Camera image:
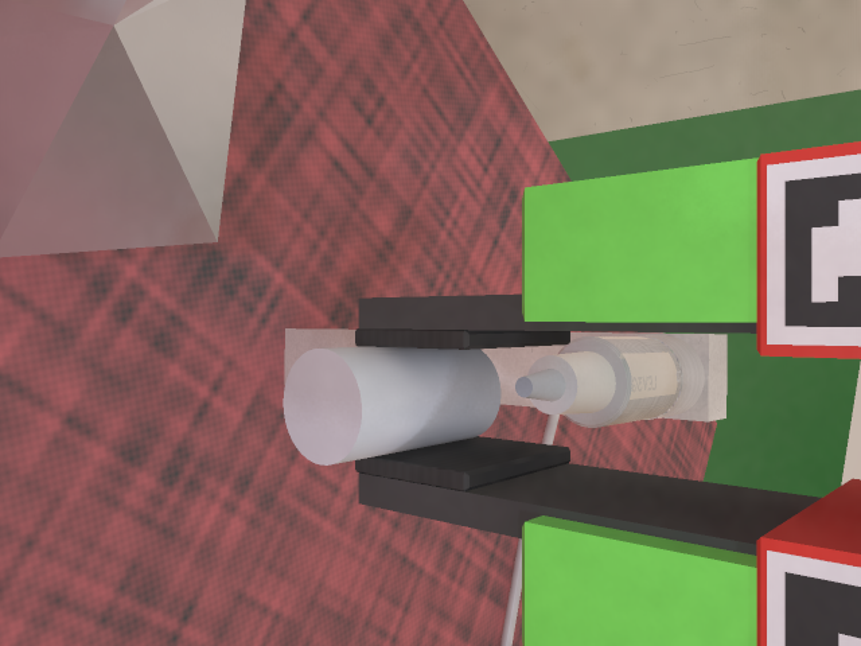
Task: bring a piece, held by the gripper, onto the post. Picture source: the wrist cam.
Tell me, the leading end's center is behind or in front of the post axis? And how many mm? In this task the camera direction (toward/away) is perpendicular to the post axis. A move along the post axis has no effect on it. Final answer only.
5 mm behind

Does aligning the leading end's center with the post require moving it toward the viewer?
yes

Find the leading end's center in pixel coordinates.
(463, 390)

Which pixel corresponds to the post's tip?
(523, 387)

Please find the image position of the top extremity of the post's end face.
(523, 376)

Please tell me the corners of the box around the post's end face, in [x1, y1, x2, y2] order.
[515, 376, 532, 397]

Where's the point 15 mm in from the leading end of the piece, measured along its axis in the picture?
(394, 398)

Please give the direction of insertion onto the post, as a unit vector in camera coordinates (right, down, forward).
[0.64, 0.02, 0.76]

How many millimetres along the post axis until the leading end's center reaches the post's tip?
9 mm

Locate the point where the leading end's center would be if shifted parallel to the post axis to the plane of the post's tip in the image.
(496, 388)
